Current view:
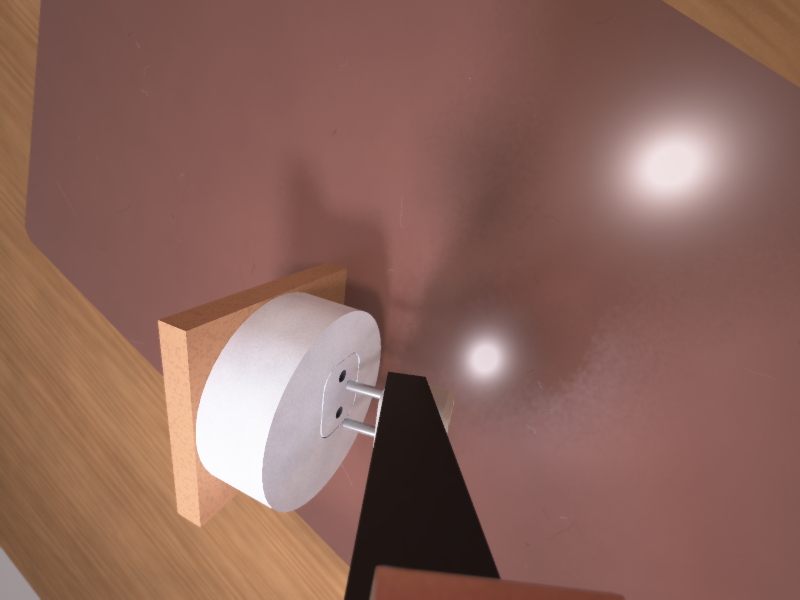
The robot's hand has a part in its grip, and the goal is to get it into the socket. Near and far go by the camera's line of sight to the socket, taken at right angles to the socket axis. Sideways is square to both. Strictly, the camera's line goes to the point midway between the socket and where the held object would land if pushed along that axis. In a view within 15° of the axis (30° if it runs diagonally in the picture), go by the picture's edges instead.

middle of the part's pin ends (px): (345, 404)
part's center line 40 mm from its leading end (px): (438, 430)
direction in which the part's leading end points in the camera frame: [-0.96, -0.21, 0.21]
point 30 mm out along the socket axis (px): (403, 420)
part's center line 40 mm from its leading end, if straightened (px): (434, 440)
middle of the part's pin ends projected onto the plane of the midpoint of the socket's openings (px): (335, 399)
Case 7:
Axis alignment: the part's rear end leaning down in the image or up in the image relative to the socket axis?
up
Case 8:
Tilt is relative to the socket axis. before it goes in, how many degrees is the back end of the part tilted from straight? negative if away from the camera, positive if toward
-6°
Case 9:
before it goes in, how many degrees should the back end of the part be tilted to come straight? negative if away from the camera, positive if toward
+6°
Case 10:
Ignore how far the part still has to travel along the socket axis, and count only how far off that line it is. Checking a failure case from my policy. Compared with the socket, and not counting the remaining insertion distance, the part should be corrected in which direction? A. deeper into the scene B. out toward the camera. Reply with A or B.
A
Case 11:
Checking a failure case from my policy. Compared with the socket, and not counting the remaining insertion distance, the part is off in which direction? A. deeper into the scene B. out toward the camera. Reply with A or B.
B
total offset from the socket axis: 4 mm
